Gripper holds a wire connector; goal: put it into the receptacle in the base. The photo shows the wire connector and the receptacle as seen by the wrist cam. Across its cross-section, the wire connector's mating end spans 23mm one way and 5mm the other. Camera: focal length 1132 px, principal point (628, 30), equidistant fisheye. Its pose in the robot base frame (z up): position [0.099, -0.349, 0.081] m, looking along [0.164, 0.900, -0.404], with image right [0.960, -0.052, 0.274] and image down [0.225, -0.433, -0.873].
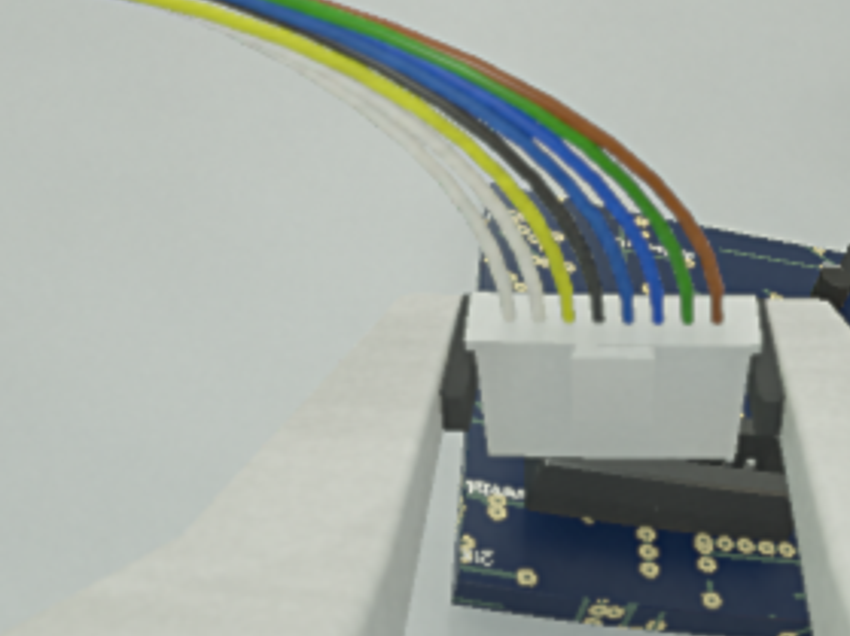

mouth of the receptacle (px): (678, 441)
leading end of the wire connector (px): (611, 438)
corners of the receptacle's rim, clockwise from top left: (568, 406), (778, 438), (786, 474), (569, 443)
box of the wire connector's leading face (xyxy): [489, 414, 734, 459]
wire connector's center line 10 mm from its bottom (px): (612, 373)
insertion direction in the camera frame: [-0.27, 0.87, 0.40]
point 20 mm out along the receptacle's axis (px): (741, 300)
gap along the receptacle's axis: 6.0 mm
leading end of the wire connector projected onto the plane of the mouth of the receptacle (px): (595, 478)
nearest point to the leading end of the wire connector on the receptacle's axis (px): (695, 402)
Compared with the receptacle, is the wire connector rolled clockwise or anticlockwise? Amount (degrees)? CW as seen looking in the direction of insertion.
2° clockwise
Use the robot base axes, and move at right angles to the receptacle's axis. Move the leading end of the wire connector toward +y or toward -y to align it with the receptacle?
+y
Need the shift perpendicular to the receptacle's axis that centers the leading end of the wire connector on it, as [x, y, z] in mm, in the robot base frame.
[9.2, 6.9, 0.0]
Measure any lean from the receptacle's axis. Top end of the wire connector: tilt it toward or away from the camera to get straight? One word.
away
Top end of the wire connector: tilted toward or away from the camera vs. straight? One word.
toward
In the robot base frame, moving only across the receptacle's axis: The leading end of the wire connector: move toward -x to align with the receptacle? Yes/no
no
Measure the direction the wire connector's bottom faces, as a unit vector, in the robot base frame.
[0.26, 0.14, -0.95]
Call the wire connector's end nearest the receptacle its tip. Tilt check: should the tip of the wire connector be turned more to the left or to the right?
left
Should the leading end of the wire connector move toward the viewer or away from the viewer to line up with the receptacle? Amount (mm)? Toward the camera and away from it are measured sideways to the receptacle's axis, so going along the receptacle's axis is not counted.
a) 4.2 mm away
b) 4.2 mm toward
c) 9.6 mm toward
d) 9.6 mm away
d
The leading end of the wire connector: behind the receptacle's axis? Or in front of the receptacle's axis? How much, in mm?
9.6 mm in front
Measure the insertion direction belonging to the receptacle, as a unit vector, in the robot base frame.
[0.00, 0.00, -1.00]
